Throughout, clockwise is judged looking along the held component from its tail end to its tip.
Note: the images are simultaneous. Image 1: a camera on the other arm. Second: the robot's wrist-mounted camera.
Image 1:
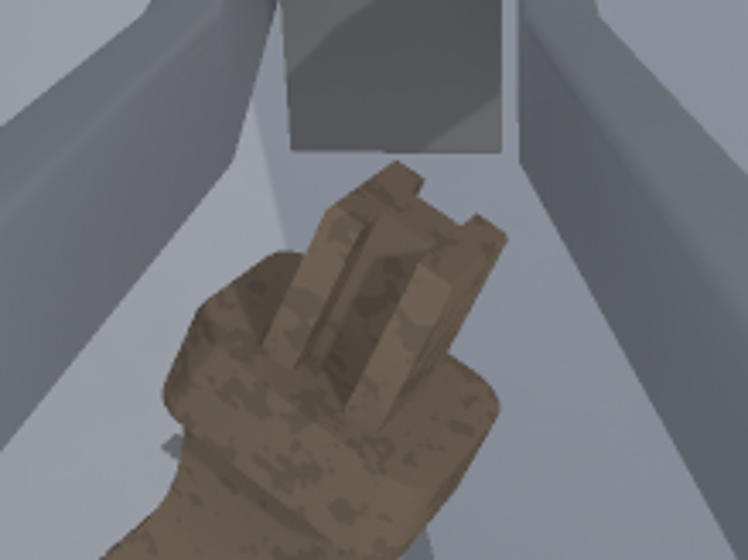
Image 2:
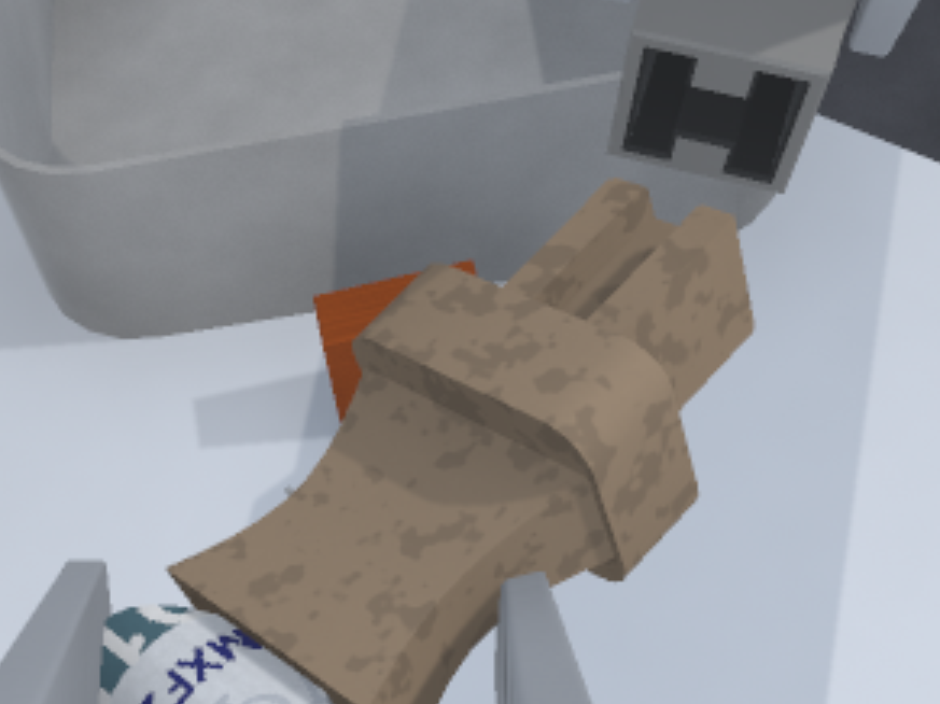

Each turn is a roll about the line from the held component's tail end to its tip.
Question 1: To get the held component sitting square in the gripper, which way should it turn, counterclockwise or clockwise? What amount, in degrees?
Clockwise, 24°

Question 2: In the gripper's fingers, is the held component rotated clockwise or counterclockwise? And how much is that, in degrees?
Counterclockwise, 24°
